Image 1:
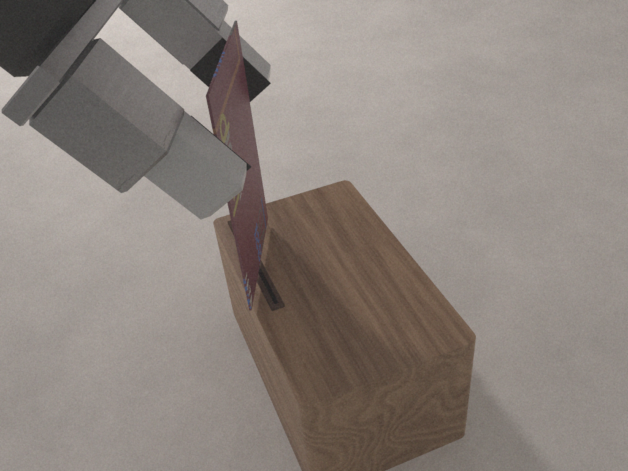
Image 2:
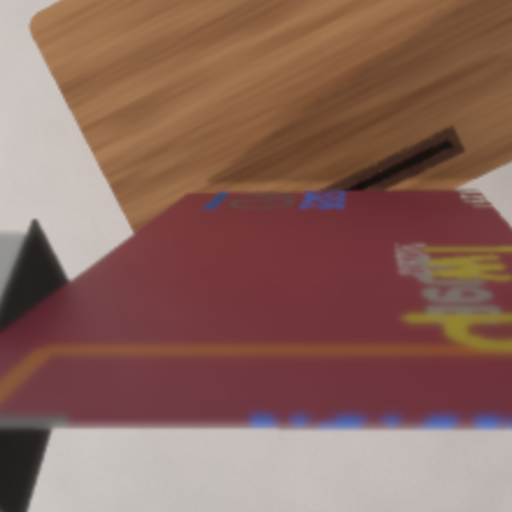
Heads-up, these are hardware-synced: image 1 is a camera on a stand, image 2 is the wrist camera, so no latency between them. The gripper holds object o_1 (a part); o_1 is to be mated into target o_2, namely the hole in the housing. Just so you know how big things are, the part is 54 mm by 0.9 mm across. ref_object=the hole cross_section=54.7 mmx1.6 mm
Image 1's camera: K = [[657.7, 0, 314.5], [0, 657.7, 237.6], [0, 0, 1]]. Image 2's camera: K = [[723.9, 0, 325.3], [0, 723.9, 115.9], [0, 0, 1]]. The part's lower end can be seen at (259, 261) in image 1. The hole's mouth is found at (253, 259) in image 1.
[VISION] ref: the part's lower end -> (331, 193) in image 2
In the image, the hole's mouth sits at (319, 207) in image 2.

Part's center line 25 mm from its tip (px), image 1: (250, 210)
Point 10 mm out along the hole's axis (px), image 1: (250, 239)
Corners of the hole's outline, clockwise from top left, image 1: (232, 222), (236, 221), (277, 301), (273, 302)
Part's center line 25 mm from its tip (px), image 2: (324, 223)
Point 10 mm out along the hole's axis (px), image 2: (315, 218)
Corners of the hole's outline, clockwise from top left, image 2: (192, 263), (445, 141), (449, 148), (196, 271)
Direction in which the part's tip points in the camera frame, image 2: [0.05, -0.08, 1.00]
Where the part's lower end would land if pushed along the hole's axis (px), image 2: (331, 192)
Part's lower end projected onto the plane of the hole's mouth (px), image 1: (259, 263)
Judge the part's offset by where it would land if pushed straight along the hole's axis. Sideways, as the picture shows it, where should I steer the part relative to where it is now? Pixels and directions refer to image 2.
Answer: Further left
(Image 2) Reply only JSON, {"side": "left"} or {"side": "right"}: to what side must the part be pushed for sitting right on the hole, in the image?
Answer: {"side": "left"}
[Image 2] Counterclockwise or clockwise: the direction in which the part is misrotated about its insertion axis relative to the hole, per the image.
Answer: clockwise
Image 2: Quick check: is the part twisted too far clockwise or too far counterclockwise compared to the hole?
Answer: clockwise
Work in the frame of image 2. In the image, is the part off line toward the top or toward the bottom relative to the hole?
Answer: Toward the top
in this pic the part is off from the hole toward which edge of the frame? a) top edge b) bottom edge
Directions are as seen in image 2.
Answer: a
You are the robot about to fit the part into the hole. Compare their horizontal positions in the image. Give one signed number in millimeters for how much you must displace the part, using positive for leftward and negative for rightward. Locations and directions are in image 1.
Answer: +2.1 mm
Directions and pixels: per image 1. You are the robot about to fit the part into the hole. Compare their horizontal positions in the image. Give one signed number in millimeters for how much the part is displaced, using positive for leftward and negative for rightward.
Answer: -2.1 mm
